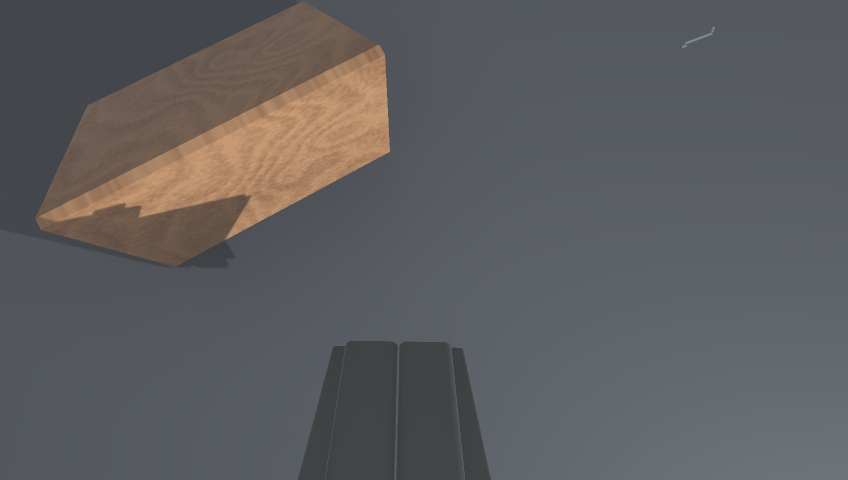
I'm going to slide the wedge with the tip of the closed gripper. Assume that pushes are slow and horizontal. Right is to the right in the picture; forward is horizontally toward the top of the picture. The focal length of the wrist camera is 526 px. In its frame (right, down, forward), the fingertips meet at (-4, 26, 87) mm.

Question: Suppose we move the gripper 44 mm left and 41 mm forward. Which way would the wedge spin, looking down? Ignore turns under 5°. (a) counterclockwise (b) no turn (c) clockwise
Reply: c
